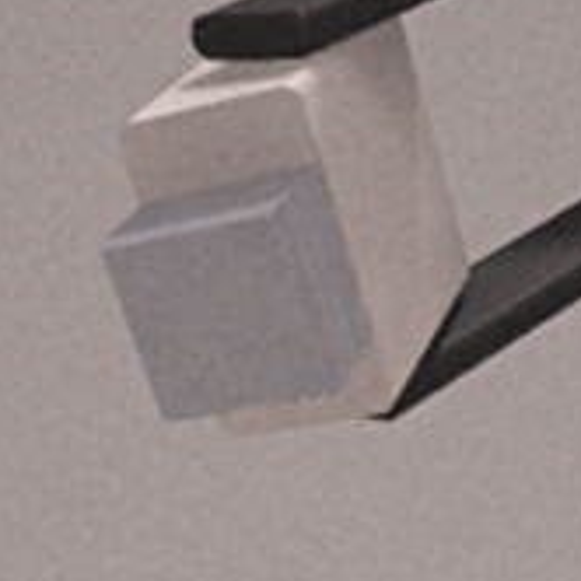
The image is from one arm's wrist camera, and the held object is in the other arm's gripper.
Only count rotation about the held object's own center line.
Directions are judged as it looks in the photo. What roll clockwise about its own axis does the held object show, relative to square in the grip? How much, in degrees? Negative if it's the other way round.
-3.9
